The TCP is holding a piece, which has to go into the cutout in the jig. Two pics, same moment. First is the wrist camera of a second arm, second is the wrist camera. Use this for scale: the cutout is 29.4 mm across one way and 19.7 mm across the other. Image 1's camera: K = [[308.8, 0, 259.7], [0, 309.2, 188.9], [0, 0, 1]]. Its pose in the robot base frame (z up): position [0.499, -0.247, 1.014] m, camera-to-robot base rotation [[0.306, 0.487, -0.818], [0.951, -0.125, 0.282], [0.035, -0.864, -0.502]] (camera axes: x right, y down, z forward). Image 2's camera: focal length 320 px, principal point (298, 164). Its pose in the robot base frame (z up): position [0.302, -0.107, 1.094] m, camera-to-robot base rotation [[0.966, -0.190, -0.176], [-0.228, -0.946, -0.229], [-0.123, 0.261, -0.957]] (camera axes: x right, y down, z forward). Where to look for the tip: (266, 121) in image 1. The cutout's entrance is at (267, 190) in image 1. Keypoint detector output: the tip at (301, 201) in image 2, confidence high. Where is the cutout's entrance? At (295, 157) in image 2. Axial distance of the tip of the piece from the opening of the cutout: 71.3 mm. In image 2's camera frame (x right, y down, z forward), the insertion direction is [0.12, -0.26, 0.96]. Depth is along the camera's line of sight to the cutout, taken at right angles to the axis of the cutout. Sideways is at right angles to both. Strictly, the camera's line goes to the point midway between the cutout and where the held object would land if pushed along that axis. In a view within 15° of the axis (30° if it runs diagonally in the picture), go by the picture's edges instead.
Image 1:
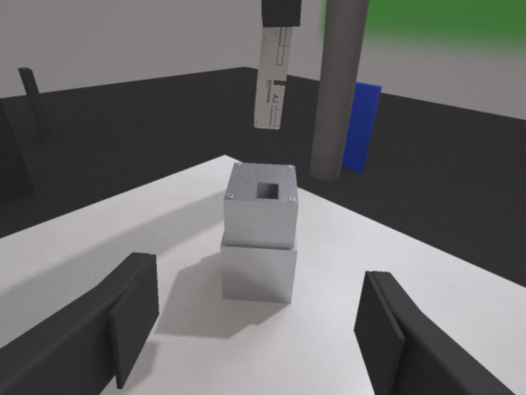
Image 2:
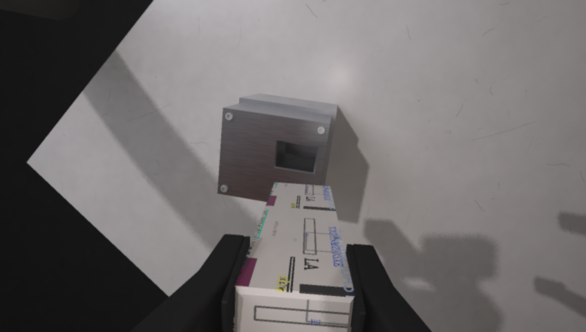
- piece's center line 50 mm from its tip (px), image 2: (298, 244)

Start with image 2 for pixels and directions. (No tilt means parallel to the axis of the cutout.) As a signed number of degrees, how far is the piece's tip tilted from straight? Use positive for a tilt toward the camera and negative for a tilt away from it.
-5°

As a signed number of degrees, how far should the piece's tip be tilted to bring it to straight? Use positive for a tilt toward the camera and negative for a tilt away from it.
+5°
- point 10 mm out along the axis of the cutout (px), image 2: (293, 160)
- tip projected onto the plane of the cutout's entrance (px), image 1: (262, 197)
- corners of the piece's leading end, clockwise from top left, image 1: (255, 114), (275, 116), (277, 129), (255, 127)

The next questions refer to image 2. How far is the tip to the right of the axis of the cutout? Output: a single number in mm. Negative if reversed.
13.7

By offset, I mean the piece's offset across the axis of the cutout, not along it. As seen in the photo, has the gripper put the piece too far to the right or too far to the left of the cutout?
It has put it too far to the right.
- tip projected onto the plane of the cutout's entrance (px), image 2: (312, 165)
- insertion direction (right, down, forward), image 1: [-0.04, 0.86, 0.50]
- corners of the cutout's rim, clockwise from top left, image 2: (277, 141), (317, 147), (313, 172), (274, 166)

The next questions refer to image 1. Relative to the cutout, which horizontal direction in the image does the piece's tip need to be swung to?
Right
